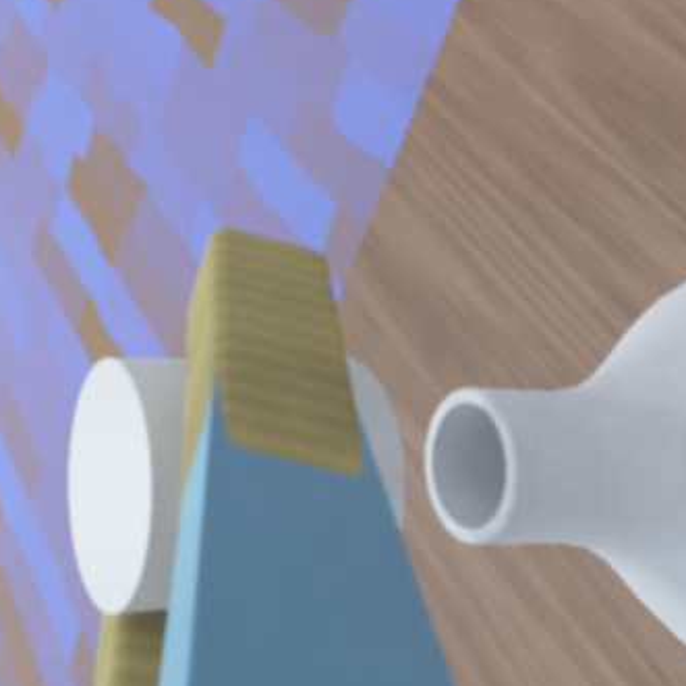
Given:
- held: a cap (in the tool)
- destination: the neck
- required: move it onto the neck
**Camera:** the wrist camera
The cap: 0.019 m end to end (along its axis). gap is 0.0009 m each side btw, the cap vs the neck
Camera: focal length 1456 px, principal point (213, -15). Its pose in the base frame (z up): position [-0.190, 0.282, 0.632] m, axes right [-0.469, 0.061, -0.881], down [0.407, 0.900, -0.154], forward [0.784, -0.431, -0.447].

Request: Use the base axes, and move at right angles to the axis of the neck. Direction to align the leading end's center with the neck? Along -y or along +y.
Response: -y

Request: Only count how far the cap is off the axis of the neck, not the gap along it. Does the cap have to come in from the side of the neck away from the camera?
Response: No

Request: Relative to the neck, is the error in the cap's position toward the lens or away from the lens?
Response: Toward the lens

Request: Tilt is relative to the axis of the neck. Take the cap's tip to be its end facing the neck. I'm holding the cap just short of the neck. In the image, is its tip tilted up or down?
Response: Up

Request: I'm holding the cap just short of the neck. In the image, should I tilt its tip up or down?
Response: Down

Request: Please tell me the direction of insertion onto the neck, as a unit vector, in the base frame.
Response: [0.00, 0.00, -1.00]

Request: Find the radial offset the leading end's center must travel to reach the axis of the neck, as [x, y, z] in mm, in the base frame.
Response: [3.7, -1.2, 0.0]

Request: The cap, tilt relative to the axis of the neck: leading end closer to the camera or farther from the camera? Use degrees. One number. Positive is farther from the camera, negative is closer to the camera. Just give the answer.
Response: -5

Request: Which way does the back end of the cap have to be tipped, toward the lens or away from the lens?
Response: Toward the lens

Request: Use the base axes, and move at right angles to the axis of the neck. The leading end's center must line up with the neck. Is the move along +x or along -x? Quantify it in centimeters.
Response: 0.37 cm +x
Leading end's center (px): (350, 472)
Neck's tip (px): (467, 465)
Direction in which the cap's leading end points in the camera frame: [0.92, 0.09, 0.39]
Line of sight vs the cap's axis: 61°
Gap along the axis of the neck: 1.36 cm
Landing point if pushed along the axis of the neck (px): (498, 473)
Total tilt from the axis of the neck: 5°
